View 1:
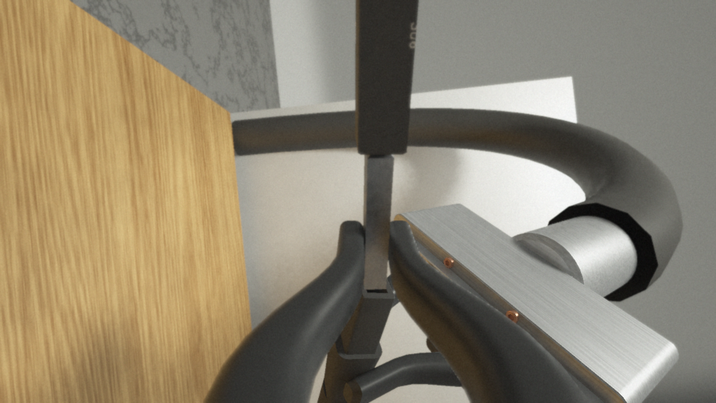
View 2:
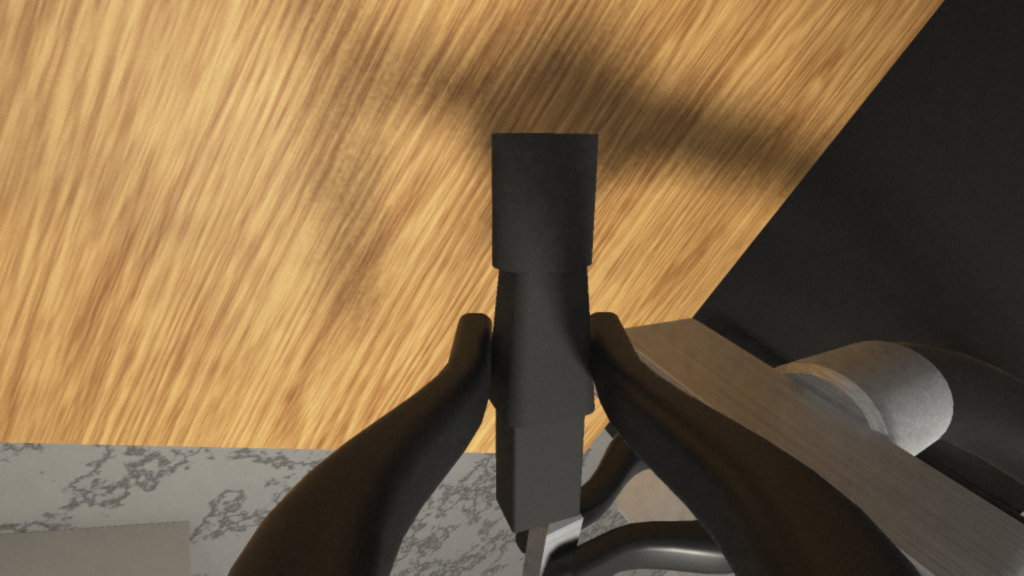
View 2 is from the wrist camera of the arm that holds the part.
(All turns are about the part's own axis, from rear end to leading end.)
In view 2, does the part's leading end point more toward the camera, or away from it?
Away

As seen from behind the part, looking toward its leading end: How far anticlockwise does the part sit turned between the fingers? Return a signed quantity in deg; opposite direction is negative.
21
